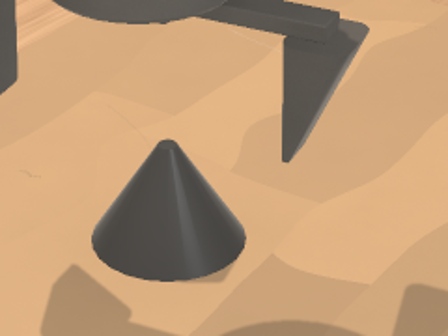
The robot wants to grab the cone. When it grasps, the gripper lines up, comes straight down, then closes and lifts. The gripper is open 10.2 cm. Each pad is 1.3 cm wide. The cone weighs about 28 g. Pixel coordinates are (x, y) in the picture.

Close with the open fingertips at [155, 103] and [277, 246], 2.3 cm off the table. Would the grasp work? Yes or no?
No
